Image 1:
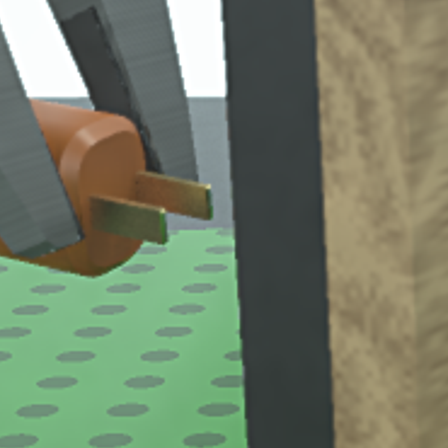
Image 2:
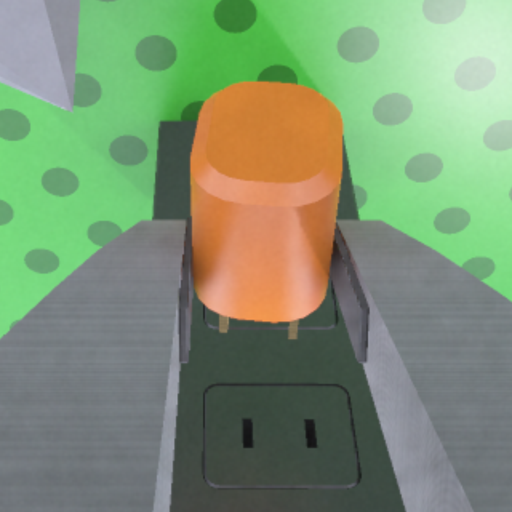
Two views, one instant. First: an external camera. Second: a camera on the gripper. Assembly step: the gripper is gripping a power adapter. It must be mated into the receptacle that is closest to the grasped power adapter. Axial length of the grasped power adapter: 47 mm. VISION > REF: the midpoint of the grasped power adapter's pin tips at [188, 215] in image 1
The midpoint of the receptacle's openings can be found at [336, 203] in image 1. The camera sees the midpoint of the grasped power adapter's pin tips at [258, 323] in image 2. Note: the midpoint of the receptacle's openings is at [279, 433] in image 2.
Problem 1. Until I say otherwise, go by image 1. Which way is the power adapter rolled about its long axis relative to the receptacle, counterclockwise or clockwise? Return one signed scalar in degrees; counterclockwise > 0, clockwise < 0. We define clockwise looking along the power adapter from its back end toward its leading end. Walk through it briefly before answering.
Across its leading end, its midline runs from [186, 198] to [190, 231]
Matched to the receptacle, that would run from [188, 197] to [188, 232]
So it's rolled about 7° clockwise
Answer: -7

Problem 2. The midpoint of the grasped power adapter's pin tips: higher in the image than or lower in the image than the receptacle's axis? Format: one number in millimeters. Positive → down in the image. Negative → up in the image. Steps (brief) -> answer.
Leading end at [188, 215], receptacle at [336, 203]
Gap along the axis ≈ 28.1 mm
Pushed straight in, it lands at [319, 234]
Its miss has a component of 32.5 px down in the image
Scale that way ≈ 5.94 px/mm
Offset = 32.5 / 5.94 = 5.5 mm
Answer: 5.5

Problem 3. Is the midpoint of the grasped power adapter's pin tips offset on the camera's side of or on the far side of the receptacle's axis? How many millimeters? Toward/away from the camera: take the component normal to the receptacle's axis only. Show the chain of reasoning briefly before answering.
Image 1: leading end at [188, 215], receptacle at [336, 203]
Image 2: leading end at [258, 323], receptacle at [279, 433]
Let g be the gap along the axis, d the offset away from image 1's camera, and s the offset downward in image 1
s ≈ 5.5 mm
In image 1 it looks 25.2 mm out along the axis: 0.82 g - 0.57 d + 0.01 s = 25.2
In image 2 it looks -5.6 mm across the axis (right is positive): 0.91 d - 0.42 s = -5.6
Solving: g = 28.2 mm, d = -3.6 mm
Answer: camera's side, 3.6 mm

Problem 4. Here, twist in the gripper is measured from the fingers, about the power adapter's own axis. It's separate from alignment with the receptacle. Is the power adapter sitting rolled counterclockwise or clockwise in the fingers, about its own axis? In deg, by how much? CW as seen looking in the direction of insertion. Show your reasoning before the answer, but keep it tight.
Across its leading end, its midline runs from [186, 198] to [190, 231]
Square in the fingers, that would run from [188, 197] to [188, 232]
So it's rolled about 7° clockwise
Answer: clockwise, 7 degrees

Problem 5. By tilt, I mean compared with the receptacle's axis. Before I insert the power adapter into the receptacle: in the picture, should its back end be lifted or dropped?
Dropped

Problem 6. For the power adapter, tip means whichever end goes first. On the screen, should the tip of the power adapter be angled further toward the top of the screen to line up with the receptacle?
Yes

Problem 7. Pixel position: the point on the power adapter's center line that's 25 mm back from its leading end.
[77, 190]

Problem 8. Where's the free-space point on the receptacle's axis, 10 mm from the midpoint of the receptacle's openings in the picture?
[288, 197]

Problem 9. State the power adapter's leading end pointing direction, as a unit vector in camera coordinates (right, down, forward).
[0.88, 0.22, -0.43]

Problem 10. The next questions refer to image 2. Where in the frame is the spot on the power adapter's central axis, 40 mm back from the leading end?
[267, 163]

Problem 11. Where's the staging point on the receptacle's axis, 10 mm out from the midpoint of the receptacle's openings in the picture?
[282, 402]

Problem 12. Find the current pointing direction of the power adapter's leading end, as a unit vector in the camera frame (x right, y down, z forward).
[0.00, 0.74, 0.67]

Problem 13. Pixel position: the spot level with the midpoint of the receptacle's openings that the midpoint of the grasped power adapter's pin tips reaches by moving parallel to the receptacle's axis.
[253, 415]

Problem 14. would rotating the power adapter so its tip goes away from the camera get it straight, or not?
no

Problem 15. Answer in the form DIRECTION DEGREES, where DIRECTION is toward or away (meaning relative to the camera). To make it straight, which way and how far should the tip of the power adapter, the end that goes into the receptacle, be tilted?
toward 4
